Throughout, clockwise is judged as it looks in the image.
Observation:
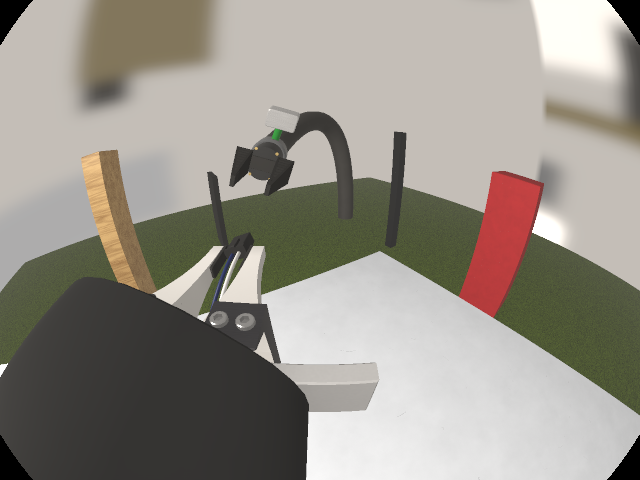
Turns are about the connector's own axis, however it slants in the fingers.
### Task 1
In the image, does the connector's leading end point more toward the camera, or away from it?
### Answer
away
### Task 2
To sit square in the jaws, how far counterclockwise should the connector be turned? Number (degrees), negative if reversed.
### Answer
-18
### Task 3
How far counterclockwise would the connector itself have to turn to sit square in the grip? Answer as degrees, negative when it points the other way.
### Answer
-18
